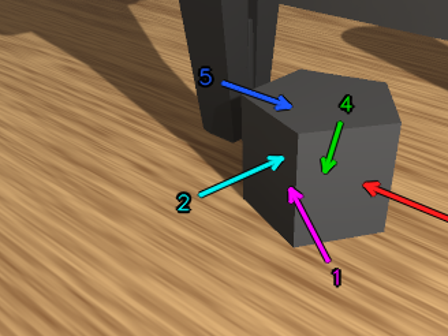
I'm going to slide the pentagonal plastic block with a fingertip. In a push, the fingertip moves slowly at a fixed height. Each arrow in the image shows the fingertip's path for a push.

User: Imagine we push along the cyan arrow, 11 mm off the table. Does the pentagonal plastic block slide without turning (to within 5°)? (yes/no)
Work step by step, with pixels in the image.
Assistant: The push goes from [200, 194] to [281, 158].
In the image, it goes mostly right.
The center of mass is at [321, 153]. Projected to the push's height, it's at [319, 176].
The push's line passes above the center of mass.
Pushing right, above the center of mass, turns it clockwise.
Answer: no
